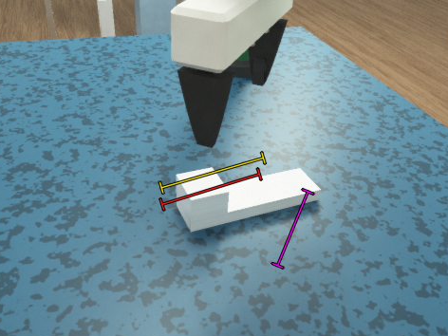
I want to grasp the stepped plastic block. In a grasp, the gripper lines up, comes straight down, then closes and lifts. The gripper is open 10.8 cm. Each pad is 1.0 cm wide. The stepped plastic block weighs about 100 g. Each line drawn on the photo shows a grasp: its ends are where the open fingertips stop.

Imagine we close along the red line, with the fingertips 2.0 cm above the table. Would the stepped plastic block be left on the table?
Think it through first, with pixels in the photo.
Open fingertips: (162, 204) and (259, 174)
Way in: clear.
The fingers overlap it by 1.8 cm from their tips.
Width at the pads: 3.7 cm
Once gripped, the pads press on it about 5° from head-on.
Weight: about 100 g
Center of mass: (234, 196), 3.7 cm horizontally from the middle of where it's gripped
The pads can hold that.
Answer: No
